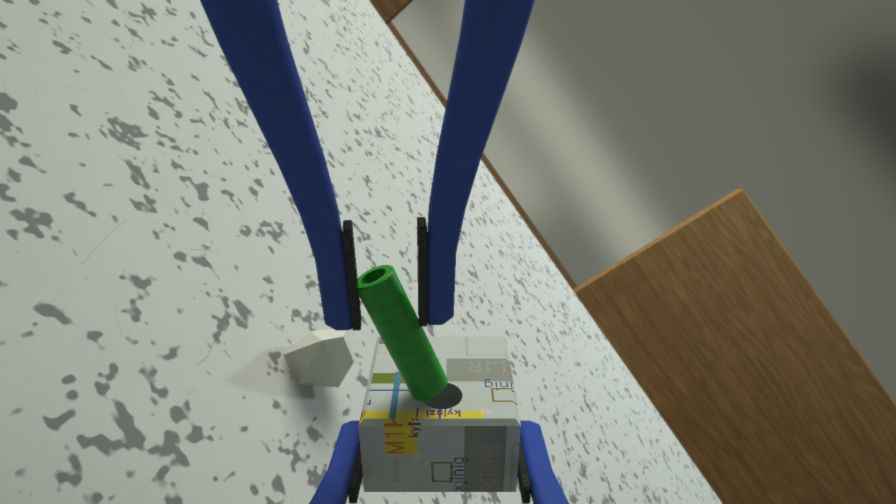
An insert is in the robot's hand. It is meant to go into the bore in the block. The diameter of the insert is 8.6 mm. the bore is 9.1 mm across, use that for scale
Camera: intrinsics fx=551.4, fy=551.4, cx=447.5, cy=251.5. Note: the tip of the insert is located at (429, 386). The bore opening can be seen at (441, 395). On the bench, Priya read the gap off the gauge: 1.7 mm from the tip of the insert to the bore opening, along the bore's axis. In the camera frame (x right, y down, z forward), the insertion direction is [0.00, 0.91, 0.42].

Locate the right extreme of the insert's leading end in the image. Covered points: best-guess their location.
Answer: (447, 380)
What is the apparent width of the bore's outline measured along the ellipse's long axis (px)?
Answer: 41
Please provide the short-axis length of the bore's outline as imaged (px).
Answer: 27
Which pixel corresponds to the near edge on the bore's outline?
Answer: (442, 409)
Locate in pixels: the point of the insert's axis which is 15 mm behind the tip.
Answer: (402, 332)
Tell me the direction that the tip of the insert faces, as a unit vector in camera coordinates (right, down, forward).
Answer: [0.37, 0.84, 0.39]
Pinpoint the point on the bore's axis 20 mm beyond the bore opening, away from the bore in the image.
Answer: (441, 316)
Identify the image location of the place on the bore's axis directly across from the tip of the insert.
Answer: (441, 388)
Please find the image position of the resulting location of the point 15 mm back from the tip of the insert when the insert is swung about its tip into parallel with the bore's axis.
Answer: (428, 328)
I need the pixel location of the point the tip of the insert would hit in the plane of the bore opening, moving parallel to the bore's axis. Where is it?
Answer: (429, 392)
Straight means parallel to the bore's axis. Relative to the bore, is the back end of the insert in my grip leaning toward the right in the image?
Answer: No
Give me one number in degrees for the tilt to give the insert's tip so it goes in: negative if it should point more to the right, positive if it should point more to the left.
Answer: +22°
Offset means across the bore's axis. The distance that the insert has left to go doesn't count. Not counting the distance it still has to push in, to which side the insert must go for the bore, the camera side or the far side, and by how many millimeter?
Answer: To the camera side, 1 mm.
